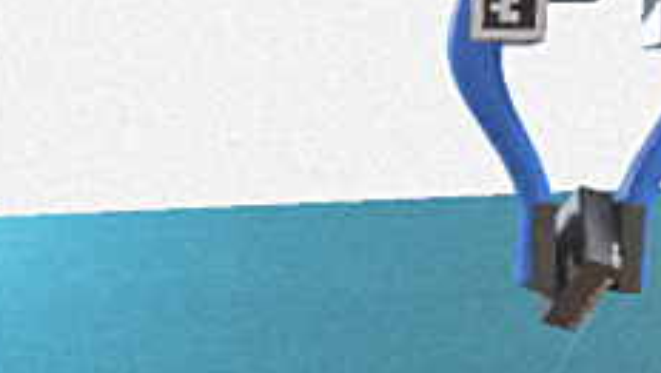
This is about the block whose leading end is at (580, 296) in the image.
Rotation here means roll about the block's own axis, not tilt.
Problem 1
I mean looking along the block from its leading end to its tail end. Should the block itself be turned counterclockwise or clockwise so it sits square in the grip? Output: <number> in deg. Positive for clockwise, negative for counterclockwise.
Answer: -20

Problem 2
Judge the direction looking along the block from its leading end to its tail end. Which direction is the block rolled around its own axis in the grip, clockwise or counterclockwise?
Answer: Clockwise
